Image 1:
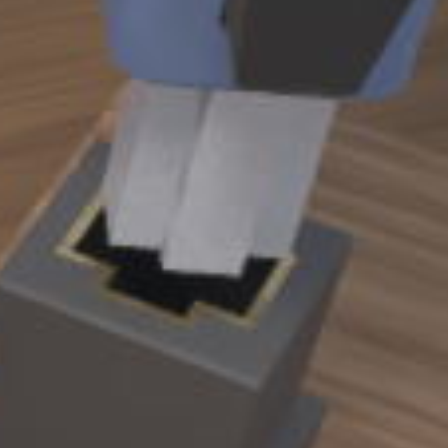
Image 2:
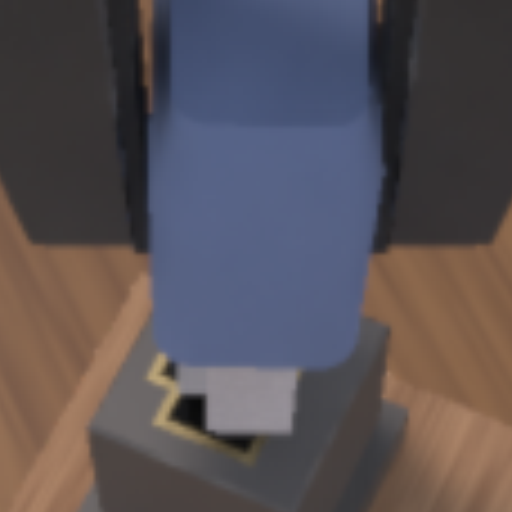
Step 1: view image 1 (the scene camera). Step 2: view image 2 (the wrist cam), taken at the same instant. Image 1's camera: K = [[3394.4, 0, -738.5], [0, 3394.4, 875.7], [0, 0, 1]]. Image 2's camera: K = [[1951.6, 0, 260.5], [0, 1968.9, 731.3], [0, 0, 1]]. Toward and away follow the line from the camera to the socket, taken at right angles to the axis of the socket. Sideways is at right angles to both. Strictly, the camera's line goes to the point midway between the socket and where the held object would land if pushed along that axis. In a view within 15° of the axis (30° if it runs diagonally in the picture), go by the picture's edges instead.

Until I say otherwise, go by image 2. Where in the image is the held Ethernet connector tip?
(248,367)
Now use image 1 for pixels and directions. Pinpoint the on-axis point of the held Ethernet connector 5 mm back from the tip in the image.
(211,161)
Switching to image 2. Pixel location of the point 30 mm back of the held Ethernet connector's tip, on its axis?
(263,126)
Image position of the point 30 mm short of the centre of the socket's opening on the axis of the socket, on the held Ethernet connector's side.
(235,143)
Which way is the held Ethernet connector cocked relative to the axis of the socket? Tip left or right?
left
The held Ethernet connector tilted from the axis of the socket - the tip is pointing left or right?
left
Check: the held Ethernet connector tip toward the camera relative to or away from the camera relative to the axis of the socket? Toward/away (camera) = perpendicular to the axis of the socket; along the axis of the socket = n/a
toward
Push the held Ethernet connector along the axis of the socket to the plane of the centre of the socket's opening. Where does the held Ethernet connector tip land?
(248,381)
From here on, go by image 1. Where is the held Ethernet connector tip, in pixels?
(193,223)
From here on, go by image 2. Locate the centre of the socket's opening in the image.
(239,374)
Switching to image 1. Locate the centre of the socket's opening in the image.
(176,255)
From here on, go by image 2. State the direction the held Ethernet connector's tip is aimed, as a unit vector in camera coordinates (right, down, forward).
[-0.04, 0.34, 0.94]
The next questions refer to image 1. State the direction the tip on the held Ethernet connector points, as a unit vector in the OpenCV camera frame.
[-0.03, 0.67, 0.75]
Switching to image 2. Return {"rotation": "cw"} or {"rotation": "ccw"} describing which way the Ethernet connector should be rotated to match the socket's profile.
{"rotation": "cw"}
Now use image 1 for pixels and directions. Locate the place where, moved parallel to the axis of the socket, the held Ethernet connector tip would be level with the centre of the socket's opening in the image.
(185,249)
